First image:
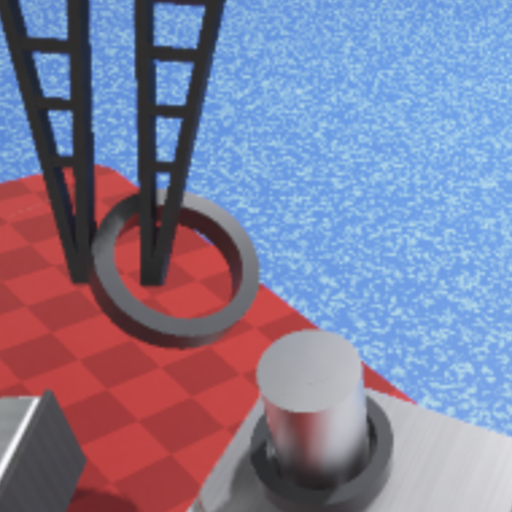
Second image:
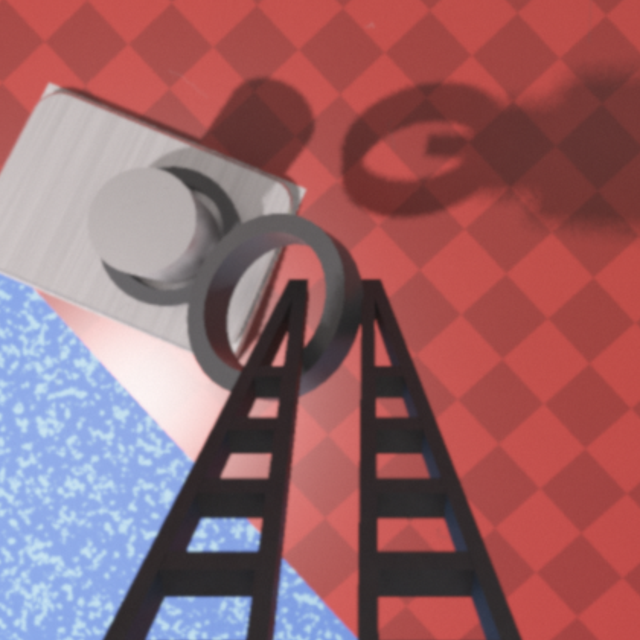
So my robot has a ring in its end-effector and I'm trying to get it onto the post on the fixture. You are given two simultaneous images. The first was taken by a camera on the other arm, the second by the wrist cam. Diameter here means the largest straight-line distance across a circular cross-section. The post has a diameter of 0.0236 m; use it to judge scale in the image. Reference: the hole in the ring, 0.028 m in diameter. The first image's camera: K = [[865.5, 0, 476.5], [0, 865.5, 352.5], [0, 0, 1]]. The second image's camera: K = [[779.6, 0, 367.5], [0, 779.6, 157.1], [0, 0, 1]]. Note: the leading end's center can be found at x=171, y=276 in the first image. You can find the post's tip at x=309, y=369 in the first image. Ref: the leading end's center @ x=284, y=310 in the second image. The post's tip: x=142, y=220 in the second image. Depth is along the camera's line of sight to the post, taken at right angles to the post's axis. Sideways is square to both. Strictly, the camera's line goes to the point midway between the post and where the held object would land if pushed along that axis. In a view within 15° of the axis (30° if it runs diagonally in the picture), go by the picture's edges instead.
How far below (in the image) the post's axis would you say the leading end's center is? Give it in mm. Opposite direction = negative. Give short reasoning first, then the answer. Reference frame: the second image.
Leading end at x=284, y=310, post at x=142, y=220
Gap along the axis ≈ 9.4 mm
Pushed straight on, it lands at x=286, y=310
Its miss has a component of 90.3 px down in the image
Scale that way ≈ 4.62 px/mm
Offset = 90.3 / 4.62 = 19.5 mm
Answer: 19.5
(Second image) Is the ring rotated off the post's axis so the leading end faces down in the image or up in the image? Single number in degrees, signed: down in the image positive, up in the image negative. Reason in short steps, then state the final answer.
Leading end at x=284, y=310
10 mm back along its center line: x=258, y=298
If it were straight, that would be at x=282, y=309
The difference has a component of 11.3 px up in the image
At about 5.26 px/mm, that's 11.3 / 5.26 = 2.1 mm
Its tail end leans asin(2.1 / 10) = 12° that way, so its leading end points down in the image
Answer: 12
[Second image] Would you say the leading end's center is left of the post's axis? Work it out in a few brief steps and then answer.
Leading end at x=284, y=310, post at x=142, y=220
Gap along the axis ≈ 9.4 mm
Pushed straight on, it lands at x=286, y=310
Its miss has a component of 148.4 px right
Scale that way ≈ 4.62 px/mm
Offset = 148.4 / 4.62 = 32.1 mm
Answer: No
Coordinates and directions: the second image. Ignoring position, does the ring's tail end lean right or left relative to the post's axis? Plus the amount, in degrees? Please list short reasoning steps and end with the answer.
Leading end at x=284, y=310
10 mm back along its center line: x=258, y=298
If it were straight, that would be at x=282, y=309
The difference has a component of 24.7 px left
At about 5.2 px/mm, that's 24.7 / 5.2 = 4.8 mm
Its tail end leans asin(4.8 / 10) = 29° that way, so its leading end points right
Answer: Left, 29 degrees
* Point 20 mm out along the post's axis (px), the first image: x=299, y=312
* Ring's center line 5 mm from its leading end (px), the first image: x=177, y=267
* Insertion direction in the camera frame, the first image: [-0.05, 0.62, 0.79]
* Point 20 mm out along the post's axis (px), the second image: x=118, y=206
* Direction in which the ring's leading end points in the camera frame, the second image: [0.43, 0.39, 0.82]
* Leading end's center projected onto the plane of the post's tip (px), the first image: x=180, y=303
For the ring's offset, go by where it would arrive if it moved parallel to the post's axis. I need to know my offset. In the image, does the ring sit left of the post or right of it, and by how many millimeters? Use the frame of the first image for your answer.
Left of it, 24.4 mm
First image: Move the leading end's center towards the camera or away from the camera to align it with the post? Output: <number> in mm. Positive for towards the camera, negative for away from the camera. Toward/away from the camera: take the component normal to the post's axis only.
28.6
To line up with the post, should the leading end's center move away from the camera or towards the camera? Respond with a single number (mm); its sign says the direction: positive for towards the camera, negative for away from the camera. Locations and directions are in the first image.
28.6
